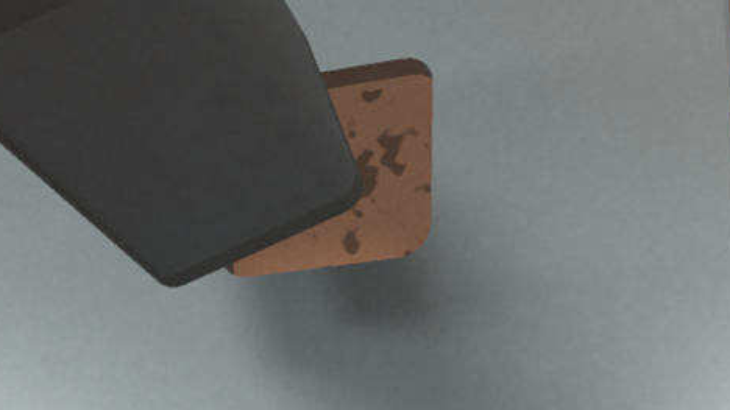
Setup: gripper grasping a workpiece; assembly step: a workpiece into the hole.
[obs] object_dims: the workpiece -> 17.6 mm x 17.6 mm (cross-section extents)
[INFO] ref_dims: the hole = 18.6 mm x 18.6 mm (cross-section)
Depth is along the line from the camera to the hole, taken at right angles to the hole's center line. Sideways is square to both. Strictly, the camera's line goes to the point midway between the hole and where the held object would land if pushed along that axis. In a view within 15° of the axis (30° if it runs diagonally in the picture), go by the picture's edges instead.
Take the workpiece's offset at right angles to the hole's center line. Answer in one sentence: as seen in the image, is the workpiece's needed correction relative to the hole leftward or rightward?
Its needed correction is rightward.

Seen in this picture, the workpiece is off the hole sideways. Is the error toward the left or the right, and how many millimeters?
Toward the left, 5.2 mm

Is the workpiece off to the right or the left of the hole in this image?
The left

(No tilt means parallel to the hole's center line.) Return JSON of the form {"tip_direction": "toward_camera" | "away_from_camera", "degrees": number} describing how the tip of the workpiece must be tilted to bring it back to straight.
{"tip_direction": "toward_camera", "degrees": 4}

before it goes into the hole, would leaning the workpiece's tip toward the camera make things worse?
no

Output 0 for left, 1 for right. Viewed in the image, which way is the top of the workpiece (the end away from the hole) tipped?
1

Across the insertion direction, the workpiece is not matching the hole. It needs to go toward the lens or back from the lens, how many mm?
Back from the lens, 0.7 mm.

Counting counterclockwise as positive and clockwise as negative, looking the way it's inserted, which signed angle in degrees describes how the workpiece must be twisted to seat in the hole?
-21°

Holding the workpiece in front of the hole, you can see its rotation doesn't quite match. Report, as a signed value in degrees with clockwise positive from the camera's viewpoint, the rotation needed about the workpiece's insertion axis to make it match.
+21 degrees

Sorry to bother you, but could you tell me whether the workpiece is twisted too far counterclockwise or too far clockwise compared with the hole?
Counterclockwise
